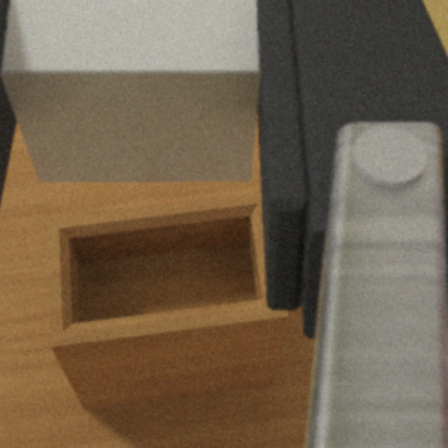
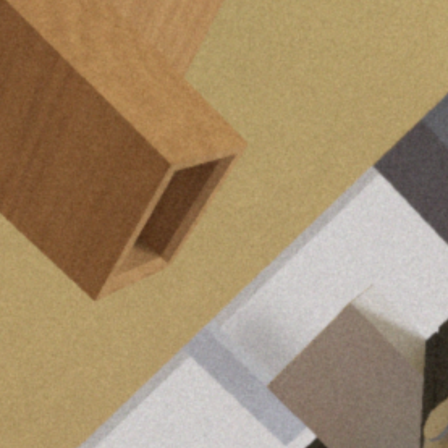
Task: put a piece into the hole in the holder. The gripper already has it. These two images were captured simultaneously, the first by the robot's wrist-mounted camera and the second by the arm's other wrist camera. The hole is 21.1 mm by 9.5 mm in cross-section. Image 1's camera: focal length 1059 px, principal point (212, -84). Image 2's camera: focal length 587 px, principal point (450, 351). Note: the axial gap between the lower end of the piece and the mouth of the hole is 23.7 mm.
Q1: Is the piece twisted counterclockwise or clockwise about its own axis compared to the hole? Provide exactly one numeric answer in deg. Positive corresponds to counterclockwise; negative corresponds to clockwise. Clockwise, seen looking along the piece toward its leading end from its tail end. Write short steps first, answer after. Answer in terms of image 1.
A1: Across its leading end, its midline runs from (43, 141) to (250, 140)
Matched to the hole, that would run from (43, 152) to (249, 129)
So it's rolled about 7° clockwise
So: -7
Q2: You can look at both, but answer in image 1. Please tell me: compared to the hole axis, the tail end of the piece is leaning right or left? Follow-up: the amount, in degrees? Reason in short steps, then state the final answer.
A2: Leading end at (146, 140)
20 mm back along its center line: (134, 42)
If it were straight, that would be at (132, 41)
The difference has a component of 1.8 px right
At about 12.44 px/mm, that's 1.8 / 12.44 = 0.1 mm
Its tail end leans asin(0.1 / 20) = 0° that way
So: 0 deg
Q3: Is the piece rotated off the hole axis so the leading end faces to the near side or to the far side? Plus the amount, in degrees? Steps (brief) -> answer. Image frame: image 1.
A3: Leading end at (146, 140)
20 mm back along its center line: (134, 42)
If it were straight, that would be at (132, 41)
The difference has a component of 1.5 px to the near side
At about 10.92 px/mm, that's 1.5 / 10.92 = 0.1 mm
Its tail end leans asin(0.1 / 20) = 0° that way
So: 0 deg
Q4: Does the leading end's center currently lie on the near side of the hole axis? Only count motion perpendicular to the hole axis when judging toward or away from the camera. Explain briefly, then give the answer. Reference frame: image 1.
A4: Image 1: leading end at (146, 140), hole at (163, 265)
Image 2: leading end at (318, 335), hole at (170, 223)
Let g be the gap along the axis, d the offset away from image 1's camera, and s the offset to the right in image 1
s ≈ 0.1 mm
In image 1 it looks 11.5 mm out along the axis: 0.3 g + 0.96 d = 11.5
In image 2 it looks 23.5 mm out along the axis: 0.95 g + 0.22 d + 0.23 s = 23.5
Solving: g = 23.7 mm, d = 4.6 mm
So: No
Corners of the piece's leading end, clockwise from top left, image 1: (47, 101), (249, 100), (251, 182), (39, 182)
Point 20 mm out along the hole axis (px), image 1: (154, 202)
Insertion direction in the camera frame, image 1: [0.01, 0.58, 0.82]
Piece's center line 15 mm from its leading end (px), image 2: (391, 409)
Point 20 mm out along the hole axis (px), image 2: (281, 332)
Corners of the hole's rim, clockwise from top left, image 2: (177, 175), (229, 160), (165, 261), (114, 284)
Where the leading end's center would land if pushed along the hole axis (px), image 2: (195, 213)
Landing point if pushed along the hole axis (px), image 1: (158, 224)
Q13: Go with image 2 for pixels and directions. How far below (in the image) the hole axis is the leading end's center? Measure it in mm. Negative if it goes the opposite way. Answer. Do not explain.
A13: -3.3
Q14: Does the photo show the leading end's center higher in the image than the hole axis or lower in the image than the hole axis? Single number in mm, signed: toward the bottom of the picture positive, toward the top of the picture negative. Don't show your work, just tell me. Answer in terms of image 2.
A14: -3.3
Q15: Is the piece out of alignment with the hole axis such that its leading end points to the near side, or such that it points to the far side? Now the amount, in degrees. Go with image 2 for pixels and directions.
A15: 0 deg
